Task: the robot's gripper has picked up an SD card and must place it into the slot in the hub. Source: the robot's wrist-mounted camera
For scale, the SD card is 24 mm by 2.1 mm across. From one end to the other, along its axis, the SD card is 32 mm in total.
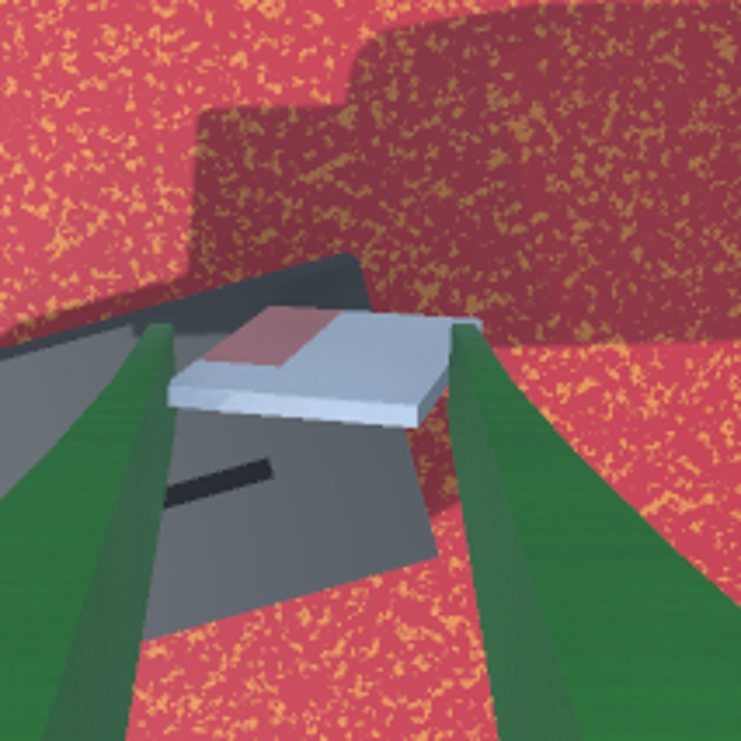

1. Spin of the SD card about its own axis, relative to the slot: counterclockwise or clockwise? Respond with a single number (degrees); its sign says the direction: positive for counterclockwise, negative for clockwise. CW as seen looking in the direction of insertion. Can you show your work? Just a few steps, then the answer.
Across its leading end, its midline runs from (270, 314) to (482, 328)
Matched to the slot, that would run from (275, 342) to (478, 298)
So it's rolled about 16° clockwise
So: -16
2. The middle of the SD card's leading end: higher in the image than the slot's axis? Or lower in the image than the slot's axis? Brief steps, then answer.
Leading end at (374, 321), slot at (168, 497)
Gap along the axis ≈ 4.3 mm
Pushed straight in, it lands at (370, 316)
Its miss has a component of 178.1 px up in the image
Scale that way ≈ 8.68 px/mm
Offset = 178.1 / 8.68 = 20.5 mm
So: Higher
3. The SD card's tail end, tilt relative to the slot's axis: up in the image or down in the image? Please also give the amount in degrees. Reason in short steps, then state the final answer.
Leading end at (374, 321)
30 mm back along its center line: (293, 400)
If it were straight, that would be at (409, 361)
The difference has a component of 41.7 px down in the image
At about 10.87 px/mm, that's 41.7 / 10.87 = 3.8 mm
Its tail end leans asin(3.8 / 30) = 7° that way, so its leading end points up in the image
So: Down, 7°
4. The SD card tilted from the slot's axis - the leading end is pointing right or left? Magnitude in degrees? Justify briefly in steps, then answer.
Leading end at (374, 321)
30 mm back along its center line: (293, 400)
If it were straight, that would be at (409, 361)
The difference has a component of 113.8 px left
At about 10.97 px/mm, that's 113.8 / 10.97 = 10.4 mm
Its tail end leans asin(10.4 / 30) = 20° that way, so its leading end points right
So: Right, 20°
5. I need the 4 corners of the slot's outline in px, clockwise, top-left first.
(61, 516), (268, 457), (274, 478), (68, 536)
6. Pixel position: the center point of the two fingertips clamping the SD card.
(312, 369)
